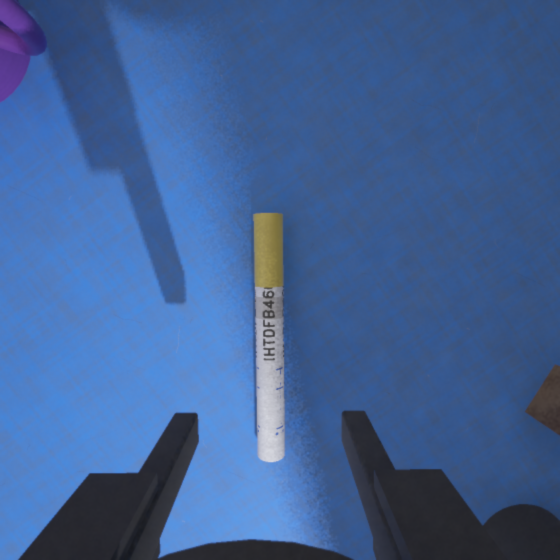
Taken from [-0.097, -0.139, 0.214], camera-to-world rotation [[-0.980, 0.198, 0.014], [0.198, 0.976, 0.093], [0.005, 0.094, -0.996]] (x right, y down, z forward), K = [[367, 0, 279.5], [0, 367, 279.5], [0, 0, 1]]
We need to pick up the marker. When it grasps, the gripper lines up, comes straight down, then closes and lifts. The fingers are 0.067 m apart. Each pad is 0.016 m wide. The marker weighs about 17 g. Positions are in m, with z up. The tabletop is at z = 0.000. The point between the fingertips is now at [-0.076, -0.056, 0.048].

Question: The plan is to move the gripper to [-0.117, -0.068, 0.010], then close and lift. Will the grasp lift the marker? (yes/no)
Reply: no

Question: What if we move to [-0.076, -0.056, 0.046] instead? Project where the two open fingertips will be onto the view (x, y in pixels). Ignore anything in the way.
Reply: [201, 424] and [341, 422]

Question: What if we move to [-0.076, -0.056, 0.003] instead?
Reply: [216, 389] and [328, 388]

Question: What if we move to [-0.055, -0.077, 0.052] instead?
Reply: [142, 396] and [288, 394]
